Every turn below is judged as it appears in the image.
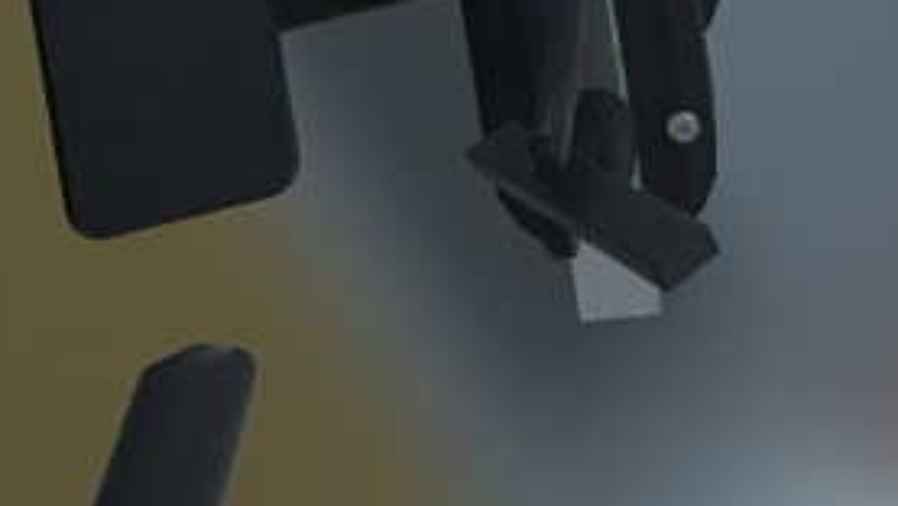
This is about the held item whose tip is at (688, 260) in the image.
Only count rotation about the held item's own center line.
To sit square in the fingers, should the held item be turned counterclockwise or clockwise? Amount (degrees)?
Clockwise, 17°

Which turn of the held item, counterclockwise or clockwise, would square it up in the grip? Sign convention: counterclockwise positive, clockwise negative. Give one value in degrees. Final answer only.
-17
